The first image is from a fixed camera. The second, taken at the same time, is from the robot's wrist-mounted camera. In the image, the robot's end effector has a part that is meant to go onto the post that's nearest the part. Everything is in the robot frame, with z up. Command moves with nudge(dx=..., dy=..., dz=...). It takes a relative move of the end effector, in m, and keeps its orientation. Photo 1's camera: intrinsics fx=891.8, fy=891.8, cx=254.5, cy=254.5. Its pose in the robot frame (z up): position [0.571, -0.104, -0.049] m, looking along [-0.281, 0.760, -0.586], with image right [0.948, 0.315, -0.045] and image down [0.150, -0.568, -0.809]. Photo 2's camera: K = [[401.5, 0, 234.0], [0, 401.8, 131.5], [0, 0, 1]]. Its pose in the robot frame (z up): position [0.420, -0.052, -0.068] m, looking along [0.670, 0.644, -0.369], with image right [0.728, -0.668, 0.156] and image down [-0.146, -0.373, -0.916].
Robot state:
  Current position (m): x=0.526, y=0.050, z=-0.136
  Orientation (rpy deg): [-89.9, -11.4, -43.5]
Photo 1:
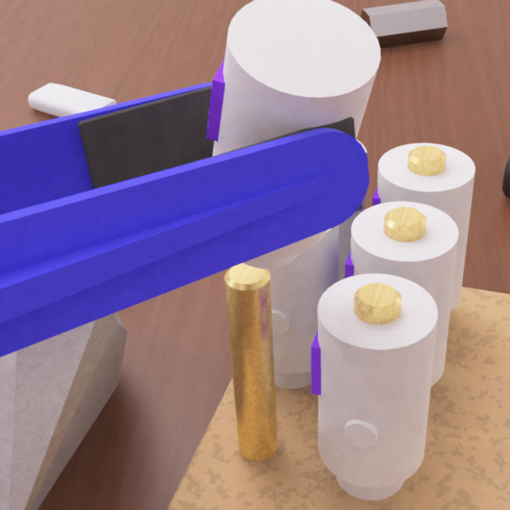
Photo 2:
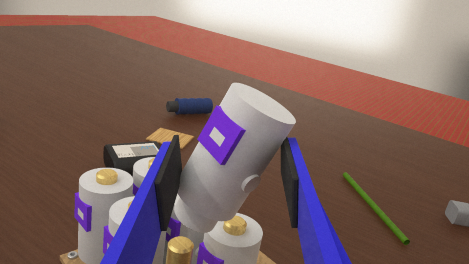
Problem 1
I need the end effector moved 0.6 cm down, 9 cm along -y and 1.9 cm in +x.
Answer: nudge(dx=0.019, dy=-0.090, dz=-0.006)

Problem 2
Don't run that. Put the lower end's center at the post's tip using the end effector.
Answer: nudge(dx=-0.005, dy=0.001, dz=-0.012)
